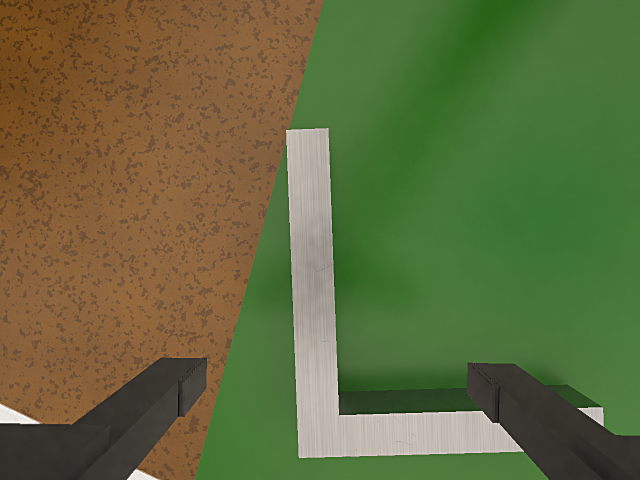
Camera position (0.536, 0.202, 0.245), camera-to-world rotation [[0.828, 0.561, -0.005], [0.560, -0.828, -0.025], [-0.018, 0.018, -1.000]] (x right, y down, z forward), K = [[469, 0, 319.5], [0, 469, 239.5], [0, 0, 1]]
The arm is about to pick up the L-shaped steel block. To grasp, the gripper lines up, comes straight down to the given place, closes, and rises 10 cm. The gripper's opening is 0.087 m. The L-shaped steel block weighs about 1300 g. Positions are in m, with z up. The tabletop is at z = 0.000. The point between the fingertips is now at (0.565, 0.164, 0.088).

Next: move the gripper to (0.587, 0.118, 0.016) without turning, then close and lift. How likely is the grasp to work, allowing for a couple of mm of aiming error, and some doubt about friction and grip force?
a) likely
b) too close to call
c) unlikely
c

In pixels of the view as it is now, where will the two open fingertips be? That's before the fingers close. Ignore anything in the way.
(230, 428) and (407, 432)

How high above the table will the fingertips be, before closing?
0.016 m

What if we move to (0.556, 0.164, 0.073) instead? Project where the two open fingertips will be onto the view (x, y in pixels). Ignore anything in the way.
(198, 347) and (435, 351)

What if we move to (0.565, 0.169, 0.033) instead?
(245, 327) and (437, 330)
